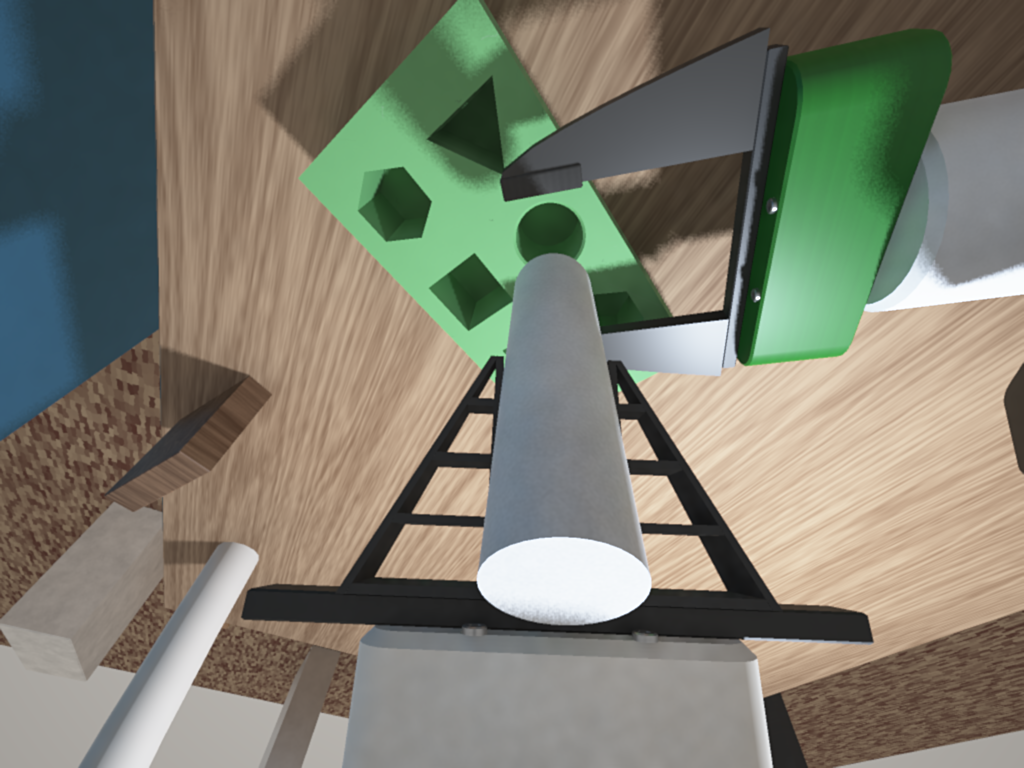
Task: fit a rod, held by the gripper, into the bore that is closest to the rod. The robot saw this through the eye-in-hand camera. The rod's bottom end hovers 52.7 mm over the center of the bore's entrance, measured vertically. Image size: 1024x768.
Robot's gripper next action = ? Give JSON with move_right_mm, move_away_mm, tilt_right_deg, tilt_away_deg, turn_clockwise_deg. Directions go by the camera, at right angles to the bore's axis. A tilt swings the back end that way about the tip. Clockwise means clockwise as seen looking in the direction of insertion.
{"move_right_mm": -0.6, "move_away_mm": -1.1, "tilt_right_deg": 0, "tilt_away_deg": 0, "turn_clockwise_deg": 0}
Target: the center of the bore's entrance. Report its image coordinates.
(549,238)
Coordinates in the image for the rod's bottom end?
(552,290)
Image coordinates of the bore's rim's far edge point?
(550,270)
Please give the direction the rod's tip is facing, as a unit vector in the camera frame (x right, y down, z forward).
[0.06, -0.61, 0.79]
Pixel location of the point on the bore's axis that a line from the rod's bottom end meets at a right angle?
(550,287)
